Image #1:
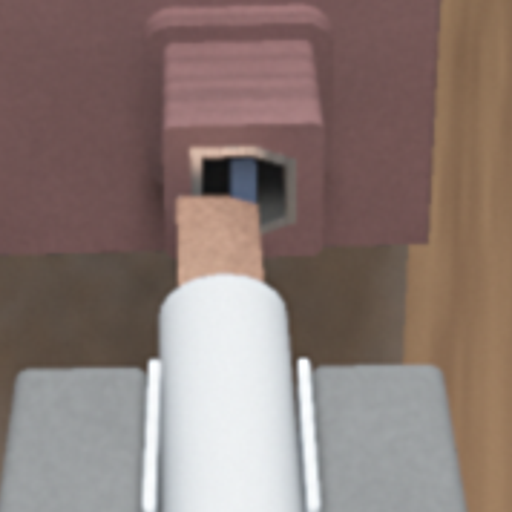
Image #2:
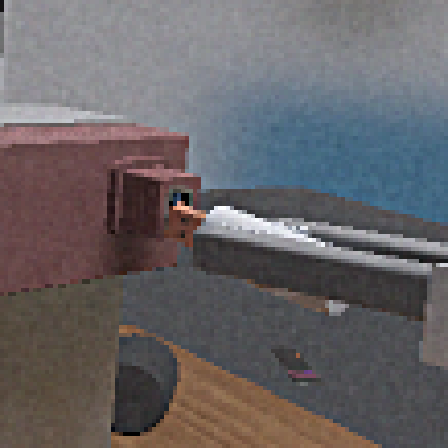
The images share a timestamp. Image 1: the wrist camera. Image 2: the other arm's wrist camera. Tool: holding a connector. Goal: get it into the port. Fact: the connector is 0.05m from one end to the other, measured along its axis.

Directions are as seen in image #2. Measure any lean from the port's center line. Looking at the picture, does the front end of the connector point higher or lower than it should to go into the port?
higher
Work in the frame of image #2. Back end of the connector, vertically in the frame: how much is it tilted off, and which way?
6°, down
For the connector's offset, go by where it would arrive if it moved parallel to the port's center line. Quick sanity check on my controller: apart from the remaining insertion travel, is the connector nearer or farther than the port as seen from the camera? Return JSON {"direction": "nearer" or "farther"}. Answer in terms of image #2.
{"direction": "nearer"}
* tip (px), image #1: (217, 226)
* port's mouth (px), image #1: (243, 192)
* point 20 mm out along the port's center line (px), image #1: (253, 351)
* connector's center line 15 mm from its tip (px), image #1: (224, 358)
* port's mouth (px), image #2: (179, 207)
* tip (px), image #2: (176, 219)
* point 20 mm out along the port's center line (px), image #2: (241, 223)
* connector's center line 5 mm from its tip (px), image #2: (191, 225)
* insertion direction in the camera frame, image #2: [-0.69, -0.25, 0.68]
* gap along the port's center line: 1.6 mm
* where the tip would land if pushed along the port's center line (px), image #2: (171, 218)
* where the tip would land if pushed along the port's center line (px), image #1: (217, 214)
